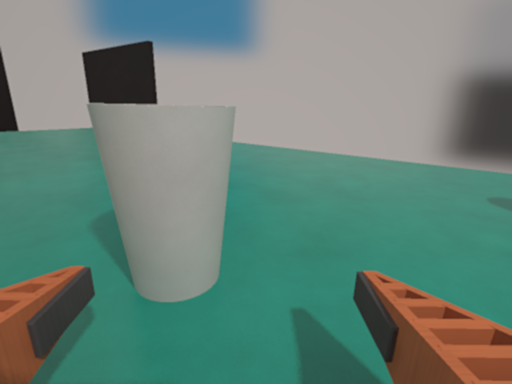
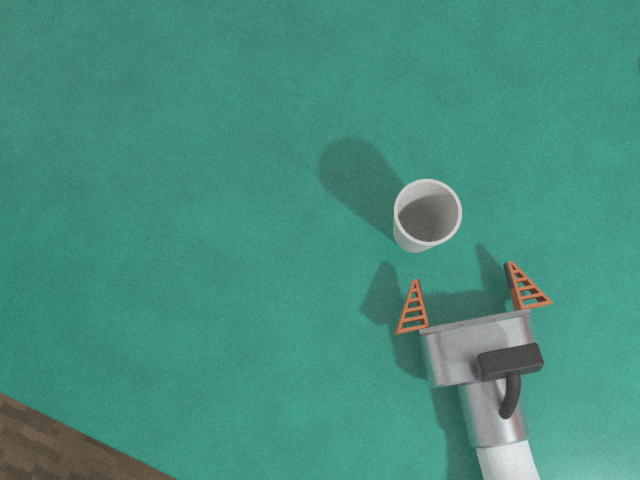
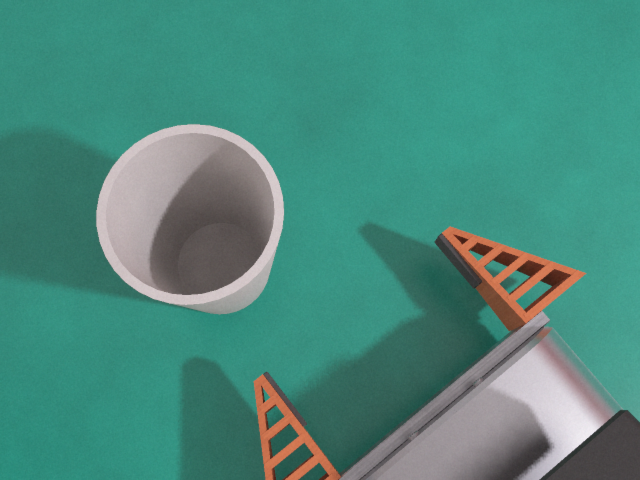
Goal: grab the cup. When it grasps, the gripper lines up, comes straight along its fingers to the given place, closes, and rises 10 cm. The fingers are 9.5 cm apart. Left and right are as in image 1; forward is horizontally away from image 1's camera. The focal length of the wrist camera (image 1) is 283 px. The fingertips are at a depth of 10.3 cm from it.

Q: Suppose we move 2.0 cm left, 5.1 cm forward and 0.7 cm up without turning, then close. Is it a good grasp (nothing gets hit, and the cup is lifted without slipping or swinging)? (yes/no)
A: yes

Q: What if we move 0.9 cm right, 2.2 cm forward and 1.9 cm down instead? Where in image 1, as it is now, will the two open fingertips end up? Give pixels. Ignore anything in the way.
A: (145, 289) and (353, 292)

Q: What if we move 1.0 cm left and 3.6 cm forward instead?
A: (113, 235) and (309, 239)

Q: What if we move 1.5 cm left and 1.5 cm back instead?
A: (18, 308) and (322, 313)
